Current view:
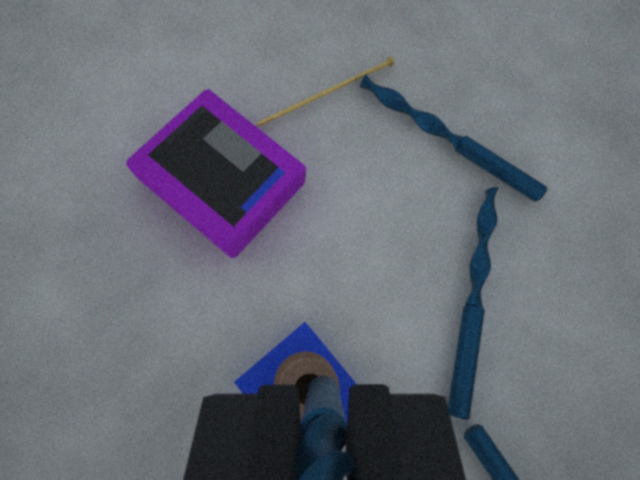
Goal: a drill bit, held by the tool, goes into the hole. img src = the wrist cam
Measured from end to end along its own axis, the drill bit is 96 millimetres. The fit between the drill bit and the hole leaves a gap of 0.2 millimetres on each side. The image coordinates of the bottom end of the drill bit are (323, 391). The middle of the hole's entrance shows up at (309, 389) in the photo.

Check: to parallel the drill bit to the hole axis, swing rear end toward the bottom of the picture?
no
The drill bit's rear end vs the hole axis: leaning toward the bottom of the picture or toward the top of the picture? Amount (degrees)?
5.1° down
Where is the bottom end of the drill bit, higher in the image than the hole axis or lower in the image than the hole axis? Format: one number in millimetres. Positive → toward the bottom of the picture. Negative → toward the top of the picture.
0
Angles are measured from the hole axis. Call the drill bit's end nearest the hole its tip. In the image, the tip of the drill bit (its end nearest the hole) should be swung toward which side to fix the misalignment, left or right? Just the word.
left
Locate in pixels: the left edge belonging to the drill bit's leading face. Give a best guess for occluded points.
(311, 390)
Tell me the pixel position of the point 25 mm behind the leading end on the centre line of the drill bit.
(323, 411)
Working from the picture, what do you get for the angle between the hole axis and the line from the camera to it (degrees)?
5.1
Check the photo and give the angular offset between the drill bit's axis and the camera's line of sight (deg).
9.3
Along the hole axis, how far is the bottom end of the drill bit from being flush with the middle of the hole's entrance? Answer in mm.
Can't tell exactly from nearly end-on: about 0 to 6 mm. A look from the side would help.
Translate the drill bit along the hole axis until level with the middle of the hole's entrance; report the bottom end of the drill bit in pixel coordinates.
(322, 390)
